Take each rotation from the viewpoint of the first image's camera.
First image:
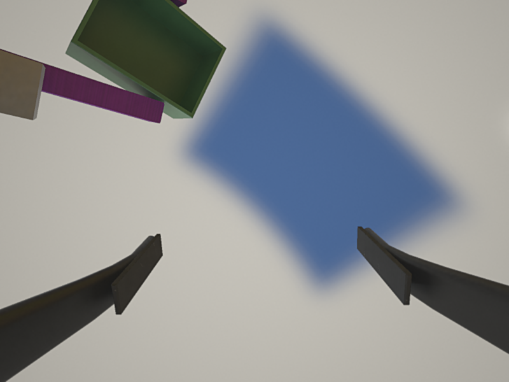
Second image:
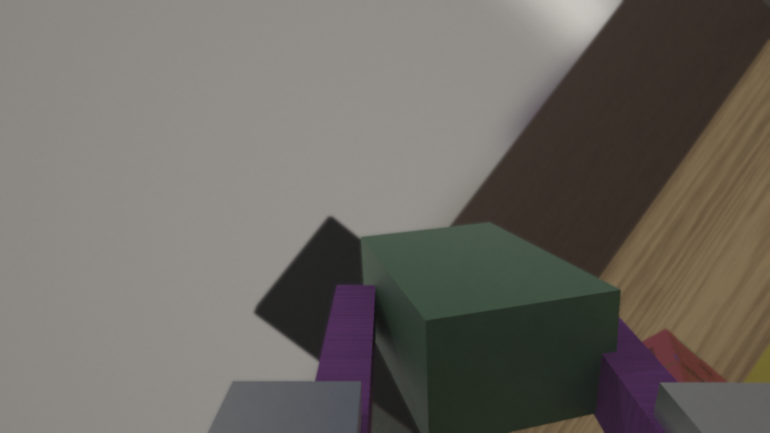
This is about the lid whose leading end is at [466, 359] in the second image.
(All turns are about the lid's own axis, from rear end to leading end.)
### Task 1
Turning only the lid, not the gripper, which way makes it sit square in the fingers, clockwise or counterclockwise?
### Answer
counterclockwise
